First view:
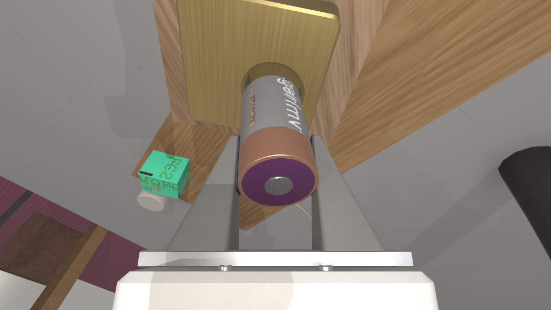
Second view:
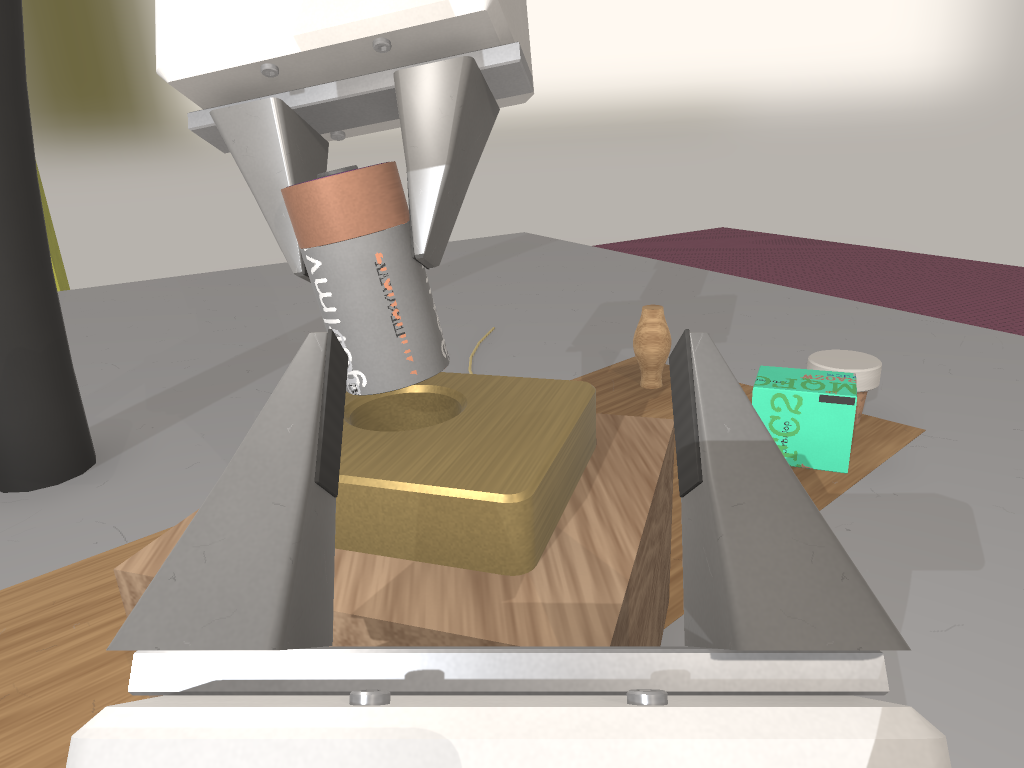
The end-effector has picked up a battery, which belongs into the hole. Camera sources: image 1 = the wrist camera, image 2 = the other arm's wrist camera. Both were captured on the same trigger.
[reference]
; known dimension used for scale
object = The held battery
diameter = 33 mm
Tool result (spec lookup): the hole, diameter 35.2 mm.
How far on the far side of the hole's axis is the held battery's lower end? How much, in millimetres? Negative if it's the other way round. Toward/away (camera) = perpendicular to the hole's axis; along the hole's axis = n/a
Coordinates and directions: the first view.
-1
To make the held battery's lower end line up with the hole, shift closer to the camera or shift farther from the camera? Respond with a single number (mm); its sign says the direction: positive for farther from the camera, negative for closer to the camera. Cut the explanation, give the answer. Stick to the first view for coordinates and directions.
1
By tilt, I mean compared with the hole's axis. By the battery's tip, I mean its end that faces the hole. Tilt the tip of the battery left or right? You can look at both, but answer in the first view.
Right
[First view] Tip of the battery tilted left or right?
Left
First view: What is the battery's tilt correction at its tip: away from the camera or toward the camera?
The tip needs 2.7° toward the camera.
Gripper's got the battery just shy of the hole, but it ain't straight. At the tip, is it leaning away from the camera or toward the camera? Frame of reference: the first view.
Away
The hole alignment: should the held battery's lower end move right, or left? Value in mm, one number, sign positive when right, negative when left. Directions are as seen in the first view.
-1
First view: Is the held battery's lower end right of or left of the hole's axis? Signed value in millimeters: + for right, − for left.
1
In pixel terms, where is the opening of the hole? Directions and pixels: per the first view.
(272, 93)
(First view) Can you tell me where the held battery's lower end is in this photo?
(271, 101)
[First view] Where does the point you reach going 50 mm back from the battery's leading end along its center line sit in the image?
(276, 164)
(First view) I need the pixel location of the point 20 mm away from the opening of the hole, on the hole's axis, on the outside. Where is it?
(267, 112)
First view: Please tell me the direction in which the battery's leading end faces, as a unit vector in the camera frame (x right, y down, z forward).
[-0.06, -0.70, 0.71]
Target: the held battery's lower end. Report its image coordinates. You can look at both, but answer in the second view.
(398, 375)
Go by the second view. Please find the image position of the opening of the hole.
(405, 406)
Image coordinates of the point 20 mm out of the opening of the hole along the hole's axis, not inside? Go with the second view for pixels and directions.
(398, 345)
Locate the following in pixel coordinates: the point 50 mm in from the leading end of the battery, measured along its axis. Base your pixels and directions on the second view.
(350, 213)
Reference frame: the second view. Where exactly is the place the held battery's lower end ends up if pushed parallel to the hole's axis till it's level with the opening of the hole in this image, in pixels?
(402, 407)
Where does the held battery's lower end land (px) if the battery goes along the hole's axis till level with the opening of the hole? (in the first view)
(273, 91)
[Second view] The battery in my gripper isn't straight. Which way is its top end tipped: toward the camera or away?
Away from the camera.
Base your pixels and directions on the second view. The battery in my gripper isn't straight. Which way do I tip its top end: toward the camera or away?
Toward the camera.
